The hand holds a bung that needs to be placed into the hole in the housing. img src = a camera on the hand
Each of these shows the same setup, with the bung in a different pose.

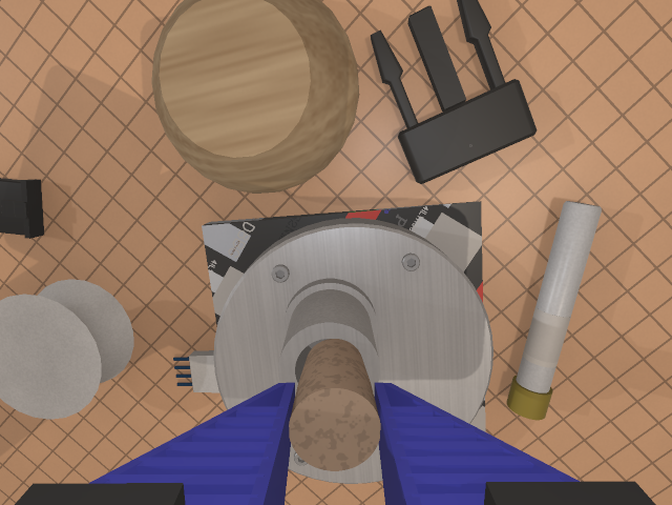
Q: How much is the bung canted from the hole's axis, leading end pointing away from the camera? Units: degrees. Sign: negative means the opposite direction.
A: 0

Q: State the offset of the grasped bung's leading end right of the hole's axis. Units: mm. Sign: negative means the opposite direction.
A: +1.2

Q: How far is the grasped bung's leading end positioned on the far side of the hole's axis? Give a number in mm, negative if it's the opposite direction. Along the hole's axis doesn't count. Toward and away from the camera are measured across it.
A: -1.5
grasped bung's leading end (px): (334, 365)
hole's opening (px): (329, 370)

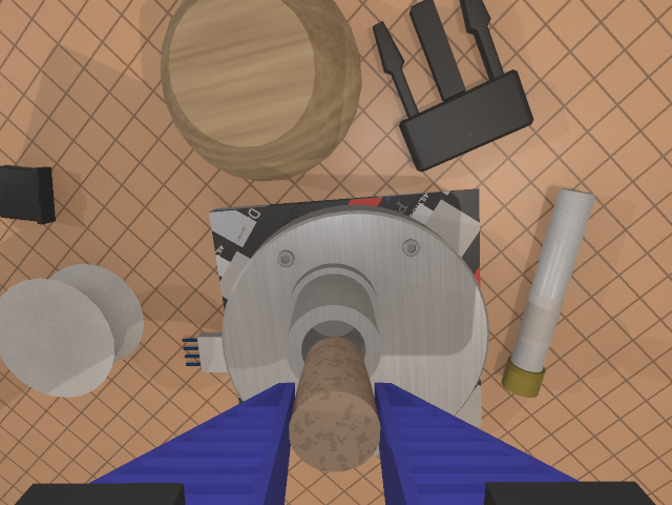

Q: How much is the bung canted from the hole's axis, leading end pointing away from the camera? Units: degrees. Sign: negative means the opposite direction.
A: 0

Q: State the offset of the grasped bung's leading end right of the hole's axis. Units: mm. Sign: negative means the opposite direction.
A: +0.3

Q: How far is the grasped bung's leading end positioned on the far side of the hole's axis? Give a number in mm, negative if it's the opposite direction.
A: -0.1
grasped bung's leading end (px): (334, 363)
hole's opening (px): (333, 350)

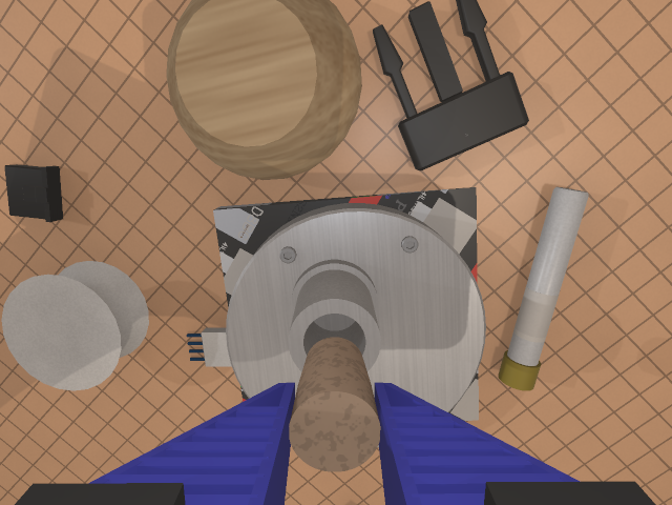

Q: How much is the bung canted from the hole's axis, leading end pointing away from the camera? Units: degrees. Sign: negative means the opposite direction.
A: 0

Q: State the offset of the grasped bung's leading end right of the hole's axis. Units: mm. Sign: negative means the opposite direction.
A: 0.0

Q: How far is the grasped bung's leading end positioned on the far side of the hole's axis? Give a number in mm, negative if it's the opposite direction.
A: 0.0
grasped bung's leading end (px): (334, 363)
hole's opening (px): (334, 342)
